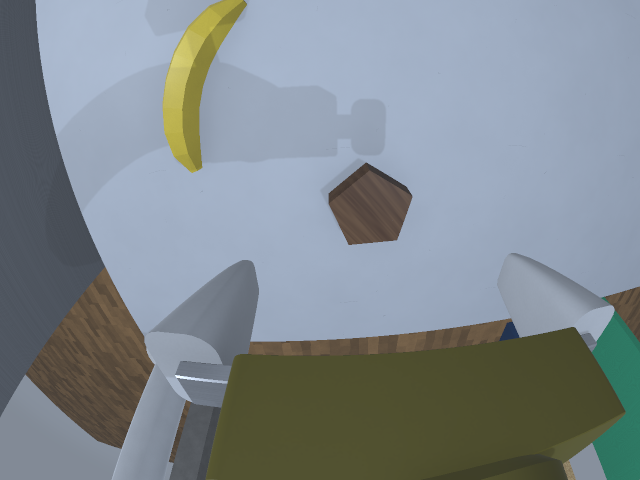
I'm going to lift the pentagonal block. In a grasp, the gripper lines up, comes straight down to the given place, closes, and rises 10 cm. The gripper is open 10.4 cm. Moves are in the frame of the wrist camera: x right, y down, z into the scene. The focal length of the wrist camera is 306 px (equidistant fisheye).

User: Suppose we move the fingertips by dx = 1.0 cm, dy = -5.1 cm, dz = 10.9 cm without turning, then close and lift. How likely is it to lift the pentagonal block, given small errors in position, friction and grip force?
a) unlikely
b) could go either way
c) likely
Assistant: c
